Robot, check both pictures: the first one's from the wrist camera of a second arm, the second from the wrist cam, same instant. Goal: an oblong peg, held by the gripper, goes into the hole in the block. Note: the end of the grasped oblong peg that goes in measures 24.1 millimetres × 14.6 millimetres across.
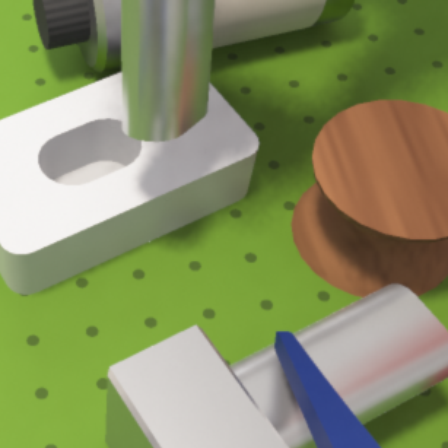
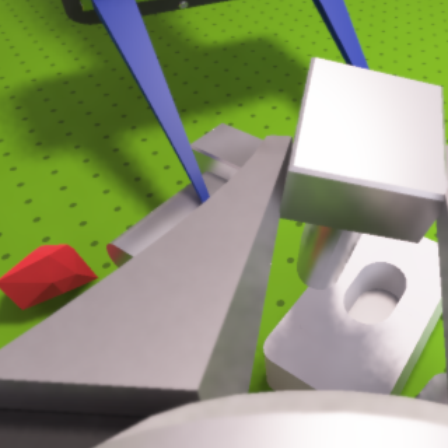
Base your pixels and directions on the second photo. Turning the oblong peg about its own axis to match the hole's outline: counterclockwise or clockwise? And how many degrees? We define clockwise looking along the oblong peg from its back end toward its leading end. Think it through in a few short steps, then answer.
Across its leading end, its midline runs from (299, 249) to (342, 257)
Matched to the hole, that would run from (303, 240) to (339, 266)
So it's rolled about 28° counterclockwise
=> 28° clockwise

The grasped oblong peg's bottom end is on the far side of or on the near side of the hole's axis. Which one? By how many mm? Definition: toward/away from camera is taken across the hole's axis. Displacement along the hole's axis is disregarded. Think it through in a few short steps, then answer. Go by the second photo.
The second photo: leading end at (321, 253), hole at (375, 290)
The first photo: leading end at (165, 118), hole at (90, 151)
Let g be the gap along the axis, d the offset away from the second photo's camera, and s the offset to the right in the second photo
s ≈ -19.1 mm
In the second photo it looks 9.5 mm out along the axis: 0.61 g + 0.79 d + 0.07 s = 9.5
In the first photo it looks 7.1 mm out along the axis: 0.69 g - 0.61 d + 0.39 s = 7.1
Solving: g = 19.7 mm, d = -1.5 mm
=> 1.5 mm to the near side

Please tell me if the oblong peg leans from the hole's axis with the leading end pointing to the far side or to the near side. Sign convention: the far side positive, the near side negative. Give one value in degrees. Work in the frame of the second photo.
16

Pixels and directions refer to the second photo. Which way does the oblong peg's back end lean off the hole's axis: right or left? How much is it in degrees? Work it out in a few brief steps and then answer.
Leading end at (321, 253)
50 mm back along its center line: (356, 169)
If it were straight, that would be at (321, 128)
The difference has a component of 37.7 px right
At about 3.82 px/mm, that's 37.7 / 3.82 = 9.9 mm
Its back end leans asin(9.9 / 50) = 11° that way, so its leading end points left
=> 11° right
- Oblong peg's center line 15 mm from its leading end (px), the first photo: (167, 52)
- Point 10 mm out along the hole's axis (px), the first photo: (89, 121)
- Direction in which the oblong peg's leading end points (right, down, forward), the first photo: [0.04, 0.75, 0.65]
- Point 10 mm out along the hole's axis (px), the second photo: (377, 272)
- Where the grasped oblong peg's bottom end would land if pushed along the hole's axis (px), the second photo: (321, 292)
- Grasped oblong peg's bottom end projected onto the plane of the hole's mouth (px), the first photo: (159, 177)

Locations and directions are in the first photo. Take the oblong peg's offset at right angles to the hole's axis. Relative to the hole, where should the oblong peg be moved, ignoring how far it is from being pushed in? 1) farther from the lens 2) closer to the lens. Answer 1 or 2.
1

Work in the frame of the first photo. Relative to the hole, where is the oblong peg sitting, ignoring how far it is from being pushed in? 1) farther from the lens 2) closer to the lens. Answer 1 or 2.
2
